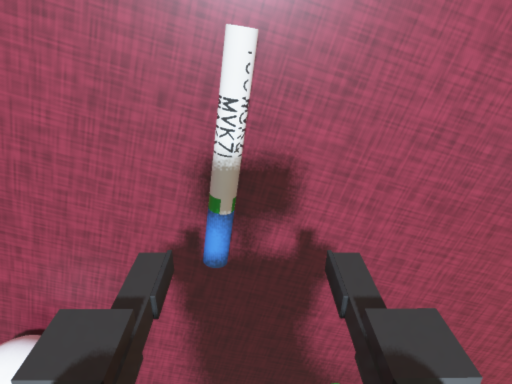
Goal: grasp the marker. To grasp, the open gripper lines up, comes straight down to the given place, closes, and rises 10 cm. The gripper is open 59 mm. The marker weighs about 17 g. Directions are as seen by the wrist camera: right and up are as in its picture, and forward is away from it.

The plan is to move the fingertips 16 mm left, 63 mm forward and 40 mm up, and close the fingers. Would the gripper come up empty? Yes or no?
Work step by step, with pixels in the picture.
Open fingertips: (173, 167) and (275, 168)
Their height above the table: 8 mm
Way in: clear.
The fingers overlap it by 9 mm from their tips.
Width at the pads: 16 mm
Once gripped, the pads press on it about 5° from head-on.
Weight: about 17 g
Center of mass: (226, 162), 3 mm horizontally from the middle of where it's gripped
The pads can hold that.
Answer: No
